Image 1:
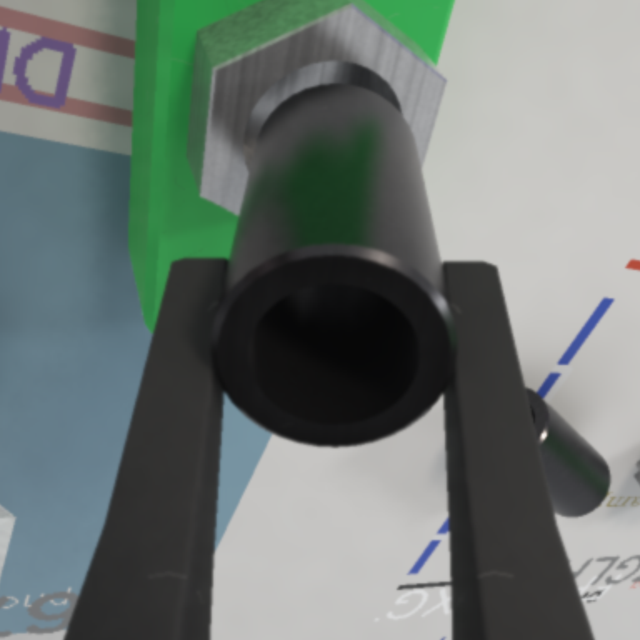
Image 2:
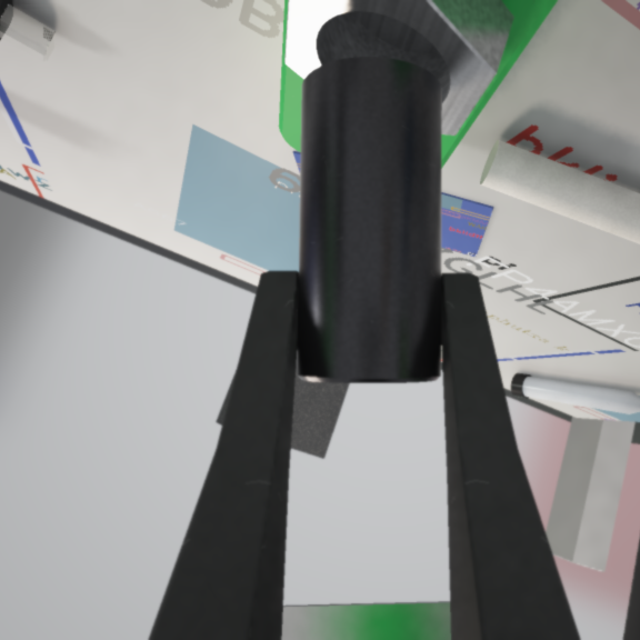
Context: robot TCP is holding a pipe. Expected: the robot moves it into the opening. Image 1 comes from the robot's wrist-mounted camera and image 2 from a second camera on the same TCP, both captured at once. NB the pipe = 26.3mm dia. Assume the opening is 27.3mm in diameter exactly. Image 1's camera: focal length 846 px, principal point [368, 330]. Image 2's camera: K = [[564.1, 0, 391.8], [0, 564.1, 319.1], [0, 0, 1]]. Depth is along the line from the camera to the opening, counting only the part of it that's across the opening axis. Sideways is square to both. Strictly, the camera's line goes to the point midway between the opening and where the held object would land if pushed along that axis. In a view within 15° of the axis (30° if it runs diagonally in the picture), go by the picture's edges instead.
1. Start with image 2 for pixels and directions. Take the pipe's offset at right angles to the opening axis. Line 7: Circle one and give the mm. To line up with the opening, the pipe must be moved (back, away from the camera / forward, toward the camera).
Back, away from the camera, 1.0 mm
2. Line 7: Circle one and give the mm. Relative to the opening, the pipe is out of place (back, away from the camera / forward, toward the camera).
Forward, toward the camera, 1.0 mm
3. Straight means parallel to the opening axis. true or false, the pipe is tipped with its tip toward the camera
true
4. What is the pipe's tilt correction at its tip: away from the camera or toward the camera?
The tip needs 8° away from the camera.
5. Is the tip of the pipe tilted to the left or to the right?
The tip is tilted to the left.
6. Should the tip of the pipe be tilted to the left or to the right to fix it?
The tip should be tilted to the right.
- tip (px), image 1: [336, 165]
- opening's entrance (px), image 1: [324, 139]
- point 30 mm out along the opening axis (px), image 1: [386, 250]
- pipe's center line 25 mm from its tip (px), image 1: [335, 235]
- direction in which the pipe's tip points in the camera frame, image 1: [-0.03, -0.54, 0.84]
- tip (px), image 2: [372, 92]
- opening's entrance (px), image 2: [382, 69]
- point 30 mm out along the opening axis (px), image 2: [331, 204]
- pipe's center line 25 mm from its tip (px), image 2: [370, 223]
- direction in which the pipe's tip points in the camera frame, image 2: [0.01, -1.00, 0.05]
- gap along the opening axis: 6.3 mm
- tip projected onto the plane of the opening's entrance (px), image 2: [382, 65]
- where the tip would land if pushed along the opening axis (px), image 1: [325, 145]
